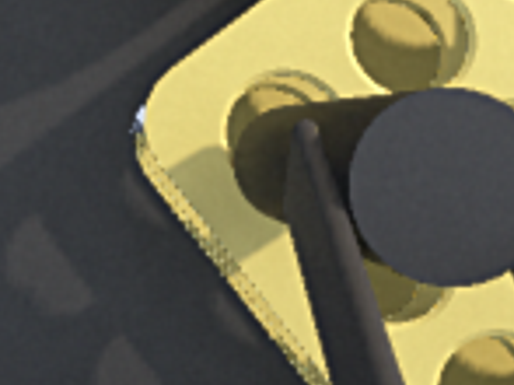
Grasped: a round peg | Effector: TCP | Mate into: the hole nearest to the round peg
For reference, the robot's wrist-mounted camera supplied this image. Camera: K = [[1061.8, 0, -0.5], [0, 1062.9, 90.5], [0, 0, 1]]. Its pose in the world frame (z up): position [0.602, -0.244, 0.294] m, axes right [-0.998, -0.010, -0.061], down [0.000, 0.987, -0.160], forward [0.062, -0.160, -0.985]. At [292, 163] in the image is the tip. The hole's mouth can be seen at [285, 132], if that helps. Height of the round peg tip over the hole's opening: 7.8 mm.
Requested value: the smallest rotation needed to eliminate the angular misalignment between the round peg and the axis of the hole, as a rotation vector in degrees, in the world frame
[7, 0, 0]
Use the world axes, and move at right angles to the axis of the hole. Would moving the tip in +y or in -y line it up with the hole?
-y
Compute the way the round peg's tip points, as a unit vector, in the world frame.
[0.00, -0.12, -0.99]
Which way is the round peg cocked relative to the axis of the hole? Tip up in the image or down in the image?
up
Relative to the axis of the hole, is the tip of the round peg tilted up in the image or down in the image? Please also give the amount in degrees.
up, 7°
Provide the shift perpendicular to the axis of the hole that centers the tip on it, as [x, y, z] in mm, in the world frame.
[-0.3, -8.1, 0.0]
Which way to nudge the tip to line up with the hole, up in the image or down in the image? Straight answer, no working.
up
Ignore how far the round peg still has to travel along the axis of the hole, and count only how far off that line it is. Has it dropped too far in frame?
Yes
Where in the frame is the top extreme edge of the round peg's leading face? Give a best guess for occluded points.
[291, 104]
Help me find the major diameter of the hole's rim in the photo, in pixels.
120 px
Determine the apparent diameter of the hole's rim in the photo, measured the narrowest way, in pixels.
115 px
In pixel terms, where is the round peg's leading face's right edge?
[352, 163]
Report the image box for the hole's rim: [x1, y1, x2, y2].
[226, 74, 345, 191]
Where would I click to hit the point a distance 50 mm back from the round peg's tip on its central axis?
[350, 172]
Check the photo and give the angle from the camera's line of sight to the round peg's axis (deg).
12°
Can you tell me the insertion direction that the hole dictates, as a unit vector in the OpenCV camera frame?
[0.06, 0.16, 0.99]
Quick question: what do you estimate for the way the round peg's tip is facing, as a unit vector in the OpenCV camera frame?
[0.06, 0.04, 1.00]
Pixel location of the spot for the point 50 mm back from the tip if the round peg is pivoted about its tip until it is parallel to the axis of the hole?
[349, 138]
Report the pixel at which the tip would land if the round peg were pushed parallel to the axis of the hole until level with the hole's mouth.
[285, 166]
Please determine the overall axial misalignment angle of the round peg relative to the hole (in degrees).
7°
